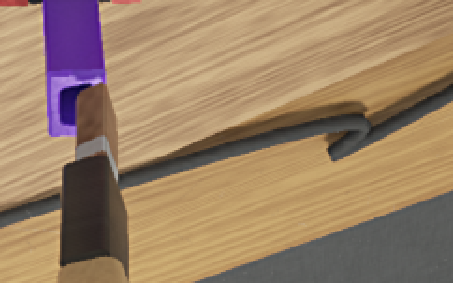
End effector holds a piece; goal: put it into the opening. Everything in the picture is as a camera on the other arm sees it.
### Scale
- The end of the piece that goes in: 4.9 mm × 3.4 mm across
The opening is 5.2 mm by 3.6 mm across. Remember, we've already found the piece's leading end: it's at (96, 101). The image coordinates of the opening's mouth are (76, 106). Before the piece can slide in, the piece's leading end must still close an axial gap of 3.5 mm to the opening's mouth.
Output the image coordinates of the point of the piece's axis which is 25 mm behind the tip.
(95, 279)

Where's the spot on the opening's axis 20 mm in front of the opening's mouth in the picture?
(85, 235)

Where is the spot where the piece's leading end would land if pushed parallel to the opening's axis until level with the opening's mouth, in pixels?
(94, 80)

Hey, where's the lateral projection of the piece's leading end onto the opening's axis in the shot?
(77, 127)

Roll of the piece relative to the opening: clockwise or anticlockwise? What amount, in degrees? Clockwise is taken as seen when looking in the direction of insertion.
anticlockwise, 18 deg

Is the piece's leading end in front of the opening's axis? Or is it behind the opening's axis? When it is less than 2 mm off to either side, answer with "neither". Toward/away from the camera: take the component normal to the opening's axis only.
in front

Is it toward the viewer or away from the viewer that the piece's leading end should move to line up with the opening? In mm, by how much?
away, 2.8 mm

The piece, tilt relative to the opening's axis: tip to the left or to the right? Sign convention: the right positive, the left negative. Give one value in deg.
3

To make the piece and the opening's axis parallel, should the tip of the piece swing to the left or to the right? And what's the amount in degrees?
left, 3 deg

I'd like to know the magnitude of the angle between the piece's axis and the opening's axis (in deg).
4 deg
